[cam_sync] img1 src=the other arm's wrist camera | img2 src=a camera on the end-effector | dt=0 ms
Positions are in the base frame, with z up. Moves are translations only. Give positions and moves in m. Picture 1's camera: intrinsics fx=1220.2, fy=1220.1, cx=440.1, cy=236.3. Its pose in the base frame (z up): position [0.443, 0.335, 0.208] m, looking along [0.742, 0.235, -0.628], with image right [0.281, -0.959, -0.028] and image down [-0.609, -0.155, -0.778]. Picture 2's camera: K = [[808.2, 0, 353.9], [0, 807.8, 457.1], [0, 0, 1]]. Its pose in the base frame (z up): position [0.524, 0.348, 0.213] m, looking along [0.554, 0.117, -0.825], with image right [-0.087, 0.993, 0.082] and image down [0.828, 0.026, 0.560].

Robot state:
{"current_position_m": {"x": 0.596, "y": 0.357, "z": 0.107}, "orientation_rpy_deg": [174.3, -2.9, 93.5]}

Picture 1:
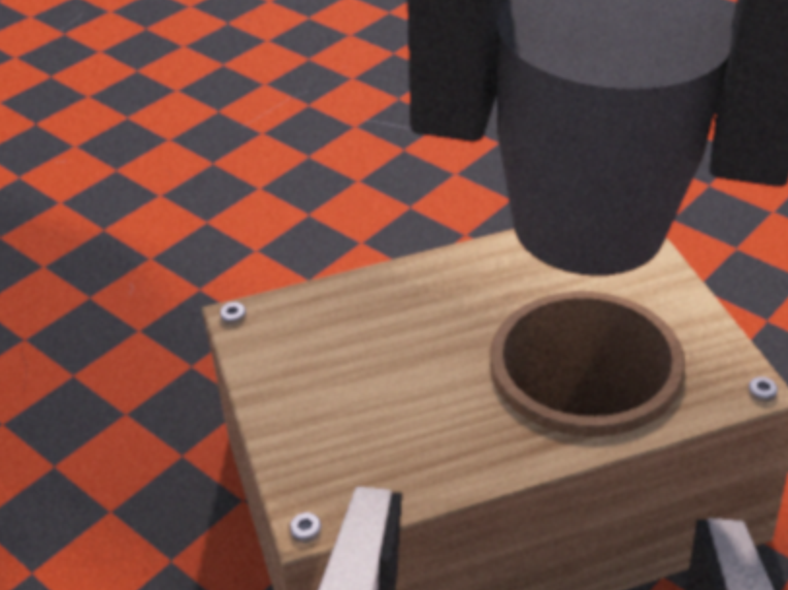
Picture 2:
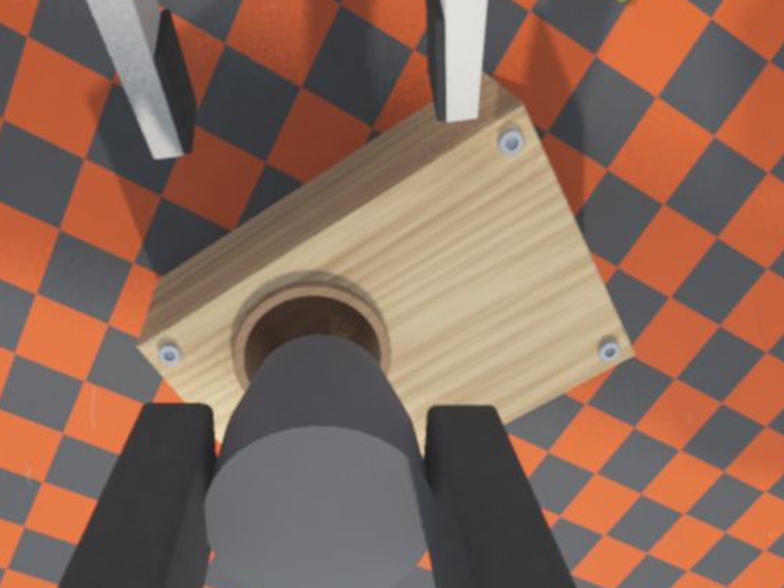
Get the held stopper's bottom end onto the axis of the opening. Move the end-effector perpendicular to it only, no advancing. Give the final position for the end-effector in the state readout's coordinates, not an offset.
{"x": 0.611, "y": 0.358, "z": 0.107}
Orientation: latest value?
[174.3, -2.9, 93.5]
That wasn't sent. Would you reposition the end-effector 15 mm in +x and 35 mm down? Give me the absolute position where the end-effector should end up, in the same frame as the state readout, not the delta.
{"x": 0.611, "y": 0.357, "z": 0.072}
